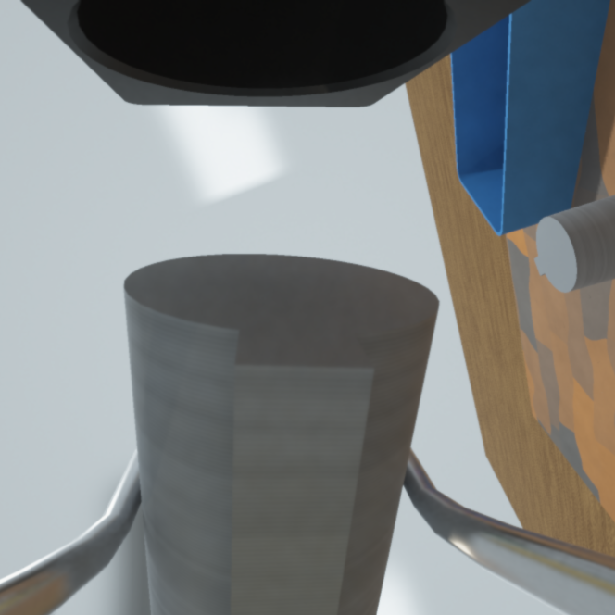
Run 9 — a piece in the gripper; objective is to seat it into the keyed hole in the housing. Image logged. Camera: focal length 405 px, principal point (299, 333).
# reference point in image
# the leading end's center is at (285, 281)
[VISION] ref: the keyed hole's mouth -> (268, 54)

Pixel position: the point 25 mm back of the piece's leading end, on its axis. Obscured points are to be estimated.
(275, 437)
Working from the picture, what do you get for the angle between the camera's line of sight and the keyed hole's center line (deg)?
74
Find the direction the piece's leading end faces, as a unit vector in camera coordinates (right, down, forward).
[0.07, -0.93, -0.35]
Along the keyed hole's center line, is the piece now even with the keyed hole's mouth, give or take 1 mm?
No
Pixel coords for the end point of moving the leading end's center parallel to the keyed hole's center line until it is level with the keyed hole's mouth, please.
(277, 47)
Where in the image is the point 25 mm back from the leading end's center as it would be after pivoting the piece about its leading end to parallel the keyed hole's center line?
(290, 441)
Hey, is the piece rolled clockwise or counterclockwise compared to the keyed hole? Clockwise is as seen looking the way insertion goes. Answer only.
Counterclockwise
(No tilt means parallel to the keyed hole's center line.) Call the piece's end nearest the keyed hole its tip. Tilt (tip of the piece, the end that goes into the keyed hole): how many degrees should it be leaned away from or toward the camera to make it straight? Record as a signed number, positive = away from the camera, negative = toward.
3°
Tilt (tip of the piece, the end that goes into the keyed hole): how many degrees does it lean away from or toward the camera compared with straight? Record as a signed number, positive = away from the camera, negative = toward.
-3°
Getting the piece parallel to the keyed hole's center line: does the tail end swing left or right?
Right
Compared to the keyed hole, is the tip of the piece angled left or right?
Right.
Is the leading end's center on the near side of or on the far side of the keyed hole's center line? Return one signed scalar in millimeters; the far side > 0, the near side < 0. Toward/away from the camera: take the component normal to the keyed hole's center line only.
-3
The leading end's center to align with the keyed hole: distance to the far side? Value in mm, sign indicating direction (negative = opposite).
3
